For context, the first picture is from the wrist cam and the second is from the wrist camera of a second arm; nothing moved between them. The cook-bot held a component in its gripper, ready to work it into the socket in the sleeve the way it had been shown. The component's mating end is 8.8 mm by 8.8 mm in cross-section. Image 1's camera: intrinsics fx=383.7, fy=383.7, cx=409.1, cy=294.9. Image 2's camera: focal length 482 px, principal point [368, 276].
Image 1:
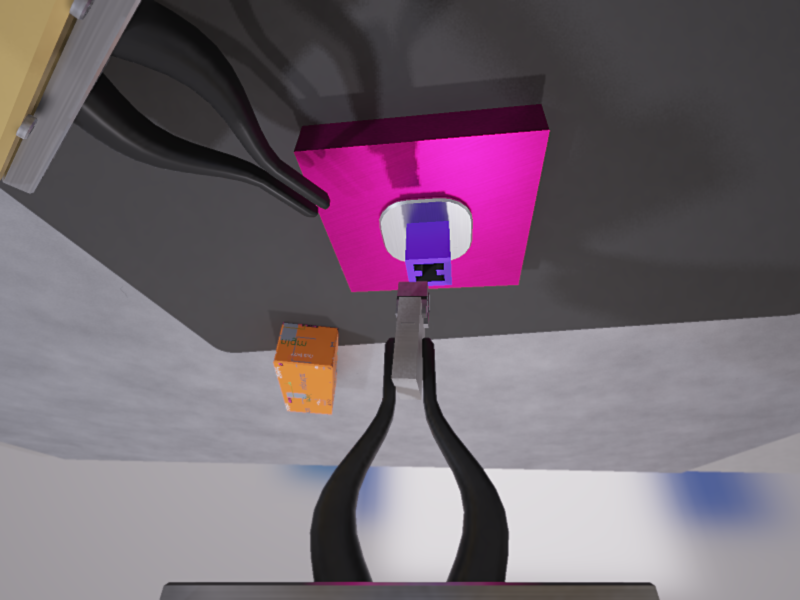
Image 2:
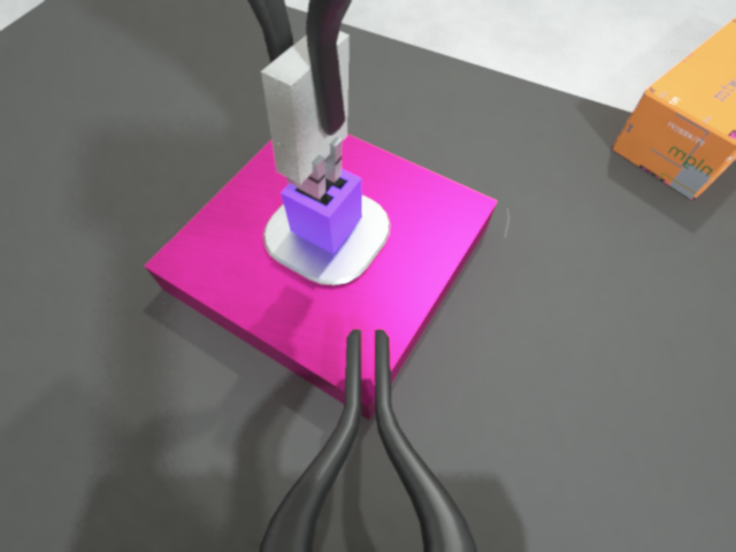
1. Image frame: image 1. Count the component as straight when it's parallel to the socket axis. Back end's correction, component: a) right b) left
a
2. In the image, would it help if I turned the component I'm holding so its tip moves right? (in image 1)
No
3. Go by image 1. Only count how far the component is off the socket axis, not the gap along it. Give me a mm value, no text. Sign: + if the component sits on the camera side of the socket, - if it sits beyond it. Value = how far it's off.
6.5
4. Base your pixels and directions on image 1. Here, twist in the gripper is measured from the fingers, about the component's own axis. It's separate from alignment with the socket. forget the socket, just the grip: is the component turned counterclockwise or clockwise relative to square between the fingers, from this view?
counterclockwise
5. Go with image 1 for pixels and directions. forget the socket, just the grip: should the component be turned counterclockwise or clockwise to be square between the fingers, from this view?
clockwise
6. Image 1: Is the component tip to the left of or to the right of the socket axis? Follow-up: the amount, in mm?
4.7 mm left
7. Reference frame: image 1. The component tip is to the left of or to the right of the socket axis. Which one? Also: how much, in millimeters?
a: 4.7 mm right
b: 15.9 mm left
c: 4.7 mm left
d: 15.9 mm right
c
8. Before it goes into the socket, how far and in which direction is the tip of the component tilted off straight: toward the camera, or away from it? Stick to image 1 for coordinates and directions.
2.6° toward the camera
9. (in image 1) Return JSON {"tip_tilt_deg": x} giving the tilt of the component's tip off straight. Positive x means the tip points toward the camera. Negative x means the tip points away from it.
{"tip_tilt_deg": 2.6}
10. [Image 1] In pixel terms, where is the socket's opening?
[429, 272]
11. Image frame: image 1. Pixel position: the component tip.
[414, 289]
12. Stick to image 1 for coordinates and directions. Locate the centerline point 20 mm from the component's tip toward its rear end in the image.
[410, 349]
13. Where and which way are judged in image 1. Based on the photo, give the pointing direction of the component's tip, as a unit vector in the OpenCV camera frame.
[0.07, -0.85, 0.52]
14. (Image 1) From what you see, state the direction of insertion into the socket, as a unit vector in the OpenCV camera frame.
[0.03, -0.82, 0.57]
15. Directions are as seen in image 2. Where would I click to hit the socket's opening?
[321, 185]
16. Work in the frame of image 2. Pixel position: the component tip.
[314, 179]
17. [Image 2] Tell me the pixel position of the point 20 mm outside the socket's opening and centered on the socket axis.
[313, 125]
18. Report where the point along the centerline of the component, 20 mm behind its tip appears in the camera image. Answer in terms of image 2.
[310, 108]
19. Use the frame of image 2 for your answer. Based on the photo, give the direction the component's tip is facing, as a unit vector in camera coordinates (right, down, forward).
[-0.05, 0.52, 0.86]
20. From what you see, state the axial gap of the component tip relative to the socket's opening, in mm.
11.4
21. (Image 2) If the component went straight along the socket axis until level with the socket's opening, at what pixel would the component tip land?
[319, 210]
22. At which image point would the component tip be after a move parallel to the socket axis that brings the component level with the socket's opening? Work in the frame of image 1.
[415, 260]
